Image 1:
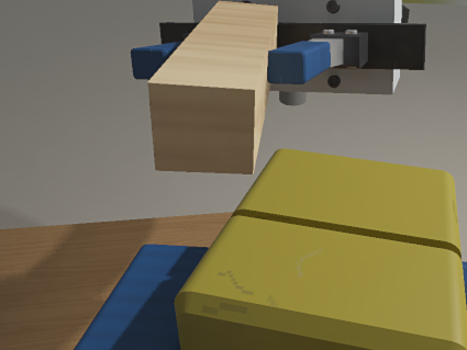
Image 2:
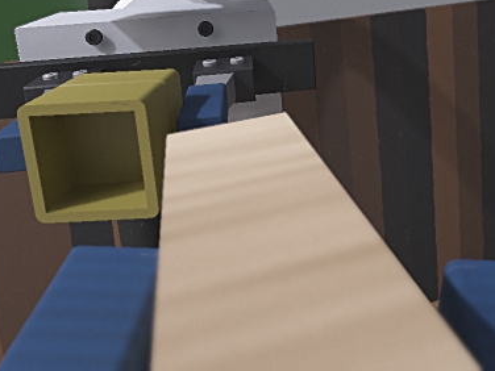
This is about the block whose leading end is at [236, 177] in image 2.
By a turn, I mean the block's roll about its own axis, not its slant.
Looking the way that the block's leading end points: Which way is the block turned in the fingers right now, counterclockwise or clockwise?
Counterclockwise

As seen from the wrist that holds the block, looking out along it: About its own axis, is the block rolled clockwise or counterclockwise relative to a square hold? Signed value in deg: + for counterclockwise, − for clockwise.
9

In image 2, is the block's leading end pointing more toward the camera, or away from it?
Away

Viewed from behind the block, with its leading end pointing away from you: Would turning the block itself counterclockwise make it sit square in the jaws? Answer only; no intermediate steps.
No

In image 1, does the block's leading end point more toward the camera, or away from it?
Toward
